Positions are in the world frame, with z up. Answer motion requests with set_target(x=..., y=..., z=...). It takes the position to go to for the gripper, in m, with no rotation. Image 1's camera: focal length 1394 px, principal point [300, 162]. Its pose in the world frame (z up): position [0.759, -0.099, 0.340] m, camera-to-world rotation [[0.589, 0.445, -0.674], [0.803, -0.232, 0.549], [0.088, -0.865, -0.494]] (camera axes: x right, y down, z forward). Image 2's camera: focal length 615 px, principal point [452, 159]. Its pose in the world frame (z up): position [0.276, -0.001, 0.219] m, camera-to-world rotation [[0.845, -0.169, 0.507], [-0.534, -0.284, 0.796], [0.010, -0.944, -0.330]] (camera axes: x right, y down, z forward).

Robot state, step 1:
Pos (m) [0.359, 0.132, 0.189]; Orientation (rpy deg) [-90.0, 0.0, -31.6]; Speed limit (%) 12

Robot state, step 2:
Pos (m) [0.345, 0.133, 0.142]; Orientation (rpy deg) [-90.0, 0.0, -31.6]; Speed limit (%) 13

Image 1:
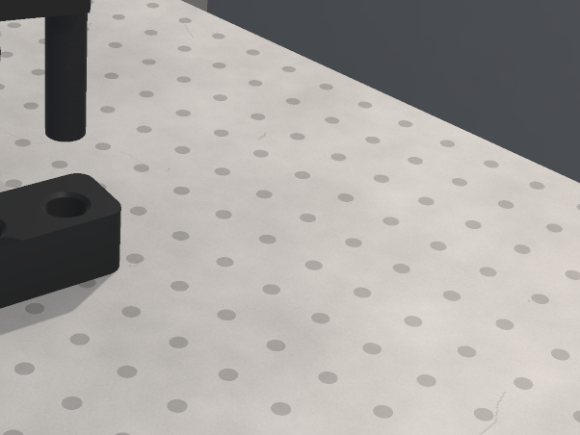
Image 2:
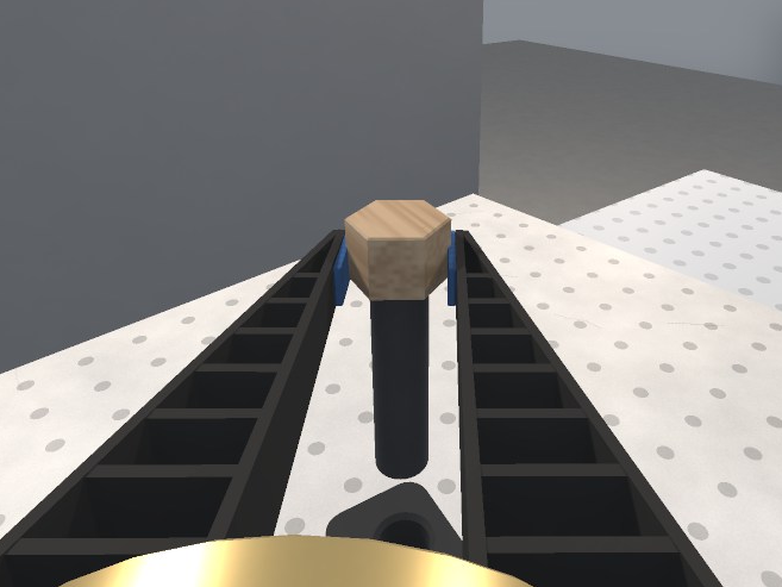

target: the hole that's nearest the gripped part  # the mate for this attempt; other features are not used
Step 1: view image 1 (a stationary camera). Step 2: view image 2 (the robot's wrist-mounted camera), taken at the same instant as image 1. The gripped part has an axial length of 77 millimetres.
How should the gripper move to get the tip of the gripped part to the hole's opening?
set_target(x=0.345, y=0.133, z=0.109)

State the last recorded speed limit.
13%

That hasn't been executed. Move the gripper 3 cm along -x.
set_target(x=0.315, y=0.133, z=0.142)
